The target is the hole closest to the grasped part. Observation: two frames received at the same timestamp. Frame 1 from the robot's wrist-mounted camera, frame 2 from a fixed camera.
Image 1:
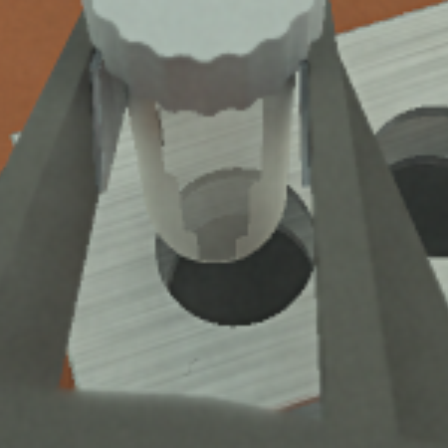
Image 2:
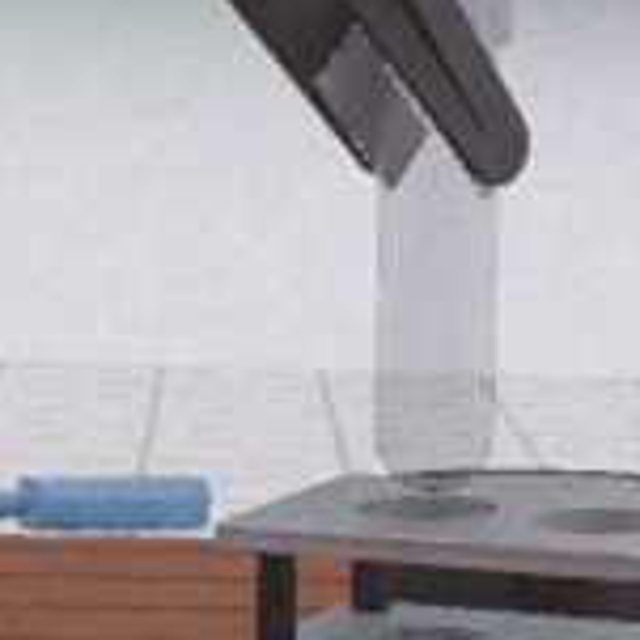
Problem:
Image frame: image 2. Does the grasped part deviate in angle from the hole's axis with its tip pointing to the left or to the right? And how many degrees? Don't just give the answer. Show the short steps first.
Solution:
Tip at (433, 490)
30 mm back along its center line: (437, 243)
If it were straight, that would be at (433, 241)
The difference has a component of 3.4 px to the right
At about 8.3 px/mm, that's 3.4 / 8.3 = 0.4 mm
Its back end leans asin(0.4 / 30) = 1° that way, so its tip points to the left
Final answer: Left, 1°
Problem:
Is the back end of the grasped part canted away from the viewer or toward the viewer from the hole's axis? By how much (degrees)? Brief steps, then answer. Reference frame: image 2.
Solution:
If it were straight, the grasped part would be seen about 80° from end-on
It's seen about 78° from end-on
Its back end leans 80 - 78 = 2° toward the viewer, so its tip points away from the viewer
Final answer: Toward, 2°
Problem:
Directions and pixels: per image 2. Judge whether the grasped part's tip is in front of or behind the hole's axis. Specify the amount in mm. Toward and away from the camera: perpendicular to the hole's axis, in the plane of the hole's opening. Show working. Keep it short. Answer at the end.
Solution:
Image 2: tip at (433, 490), hole at (427, 507)
Image 1: tip at (216, 210), hole at (236, 245)
Let g be the gap along the axis, d the offset away from image 2's camera, and s the offset to the right in image 2
s ≈ 0.7 mm
In image 2 it looks 2.1 mm out along the axis: 0.98 g + 0.17 d = 2.1
In image 1 it looks 3.8 mm out along the axis: 0.29 g + 0.8 d + 0.53 s = 3.8
Solving: g = 1.5 mm, d = 3.7 mm
Final answer: Behind, 3.7 mm
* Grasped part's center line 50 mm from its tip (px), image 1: (207, 26)
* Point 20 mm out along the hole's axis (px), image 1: (227, 183)
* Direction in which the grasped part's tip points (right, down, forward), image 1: [-0.02, 0.45, 0.89]
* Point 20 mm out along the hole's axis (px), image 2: (427, 341)
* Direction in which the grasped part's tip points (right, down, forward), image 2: [-0.02, 1.00, 0.04]
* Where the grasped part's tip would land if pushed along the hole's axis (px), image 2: (433, 502)
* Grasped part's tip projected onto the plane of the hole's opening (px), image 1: (217, 215)
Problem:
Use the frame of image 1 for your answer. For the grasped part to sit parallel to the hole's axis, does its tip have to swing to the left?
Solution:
No
